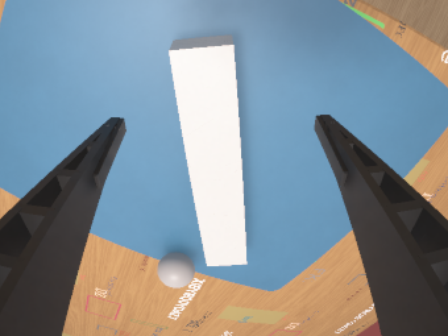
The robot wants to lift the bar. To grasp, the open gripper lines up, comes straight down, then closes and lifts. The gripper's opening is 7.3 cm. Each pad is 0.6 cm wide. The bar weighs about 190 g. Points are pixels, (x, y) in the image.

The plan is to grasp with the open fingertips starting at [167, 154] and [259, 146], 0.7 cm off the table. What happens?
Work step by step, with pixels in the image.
Way in: clear.
The fingers overlap it by 1.6 cm from their tips.
Width at the pads: 4.0 cm
Once gripped, the pads press on it head-on.
Weight: about 190 g
Center of mass: [217, 176], 2.4 cm horizontally from the middle of where it's gripped
The pads can hold that.
Answer: It's held firmly, and lifts cleanly.
